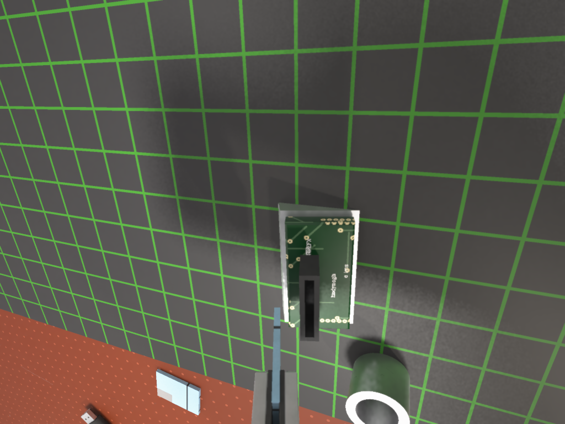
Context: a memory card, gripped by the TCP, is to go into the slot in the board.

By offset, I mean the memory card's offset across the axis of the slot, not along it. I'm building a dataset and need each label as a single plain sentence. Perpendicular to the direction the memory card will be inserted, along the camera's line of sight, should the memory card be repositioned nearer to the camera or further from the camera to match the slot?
It should be repositioned nearer to the camera.
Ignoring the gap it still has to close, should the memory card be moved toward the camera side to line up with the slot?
Yes
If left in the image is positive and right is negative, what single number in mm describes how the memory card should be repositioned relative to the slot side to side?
-11 mm
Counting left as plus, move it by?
-11 mm
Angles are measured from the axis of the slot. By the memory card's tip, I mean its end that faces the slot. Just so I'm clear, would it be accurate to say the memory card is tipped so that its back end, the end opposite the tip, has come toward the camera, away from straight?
No
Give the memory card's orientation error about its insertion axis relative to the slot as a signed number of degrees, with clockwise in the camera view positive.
2°
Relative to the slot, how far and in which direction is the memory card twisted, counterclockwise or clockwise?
It's twisted 2° clockwise.
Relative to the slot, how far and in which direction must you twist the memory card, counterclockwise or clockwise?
Twist it 2° counterclockwise.
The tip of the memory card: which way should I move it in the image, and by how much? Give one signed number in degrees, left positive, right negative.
-5°
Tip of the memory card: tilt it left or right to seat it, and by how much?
Right by 5°
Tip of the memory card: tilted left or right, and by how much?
Left by 5°
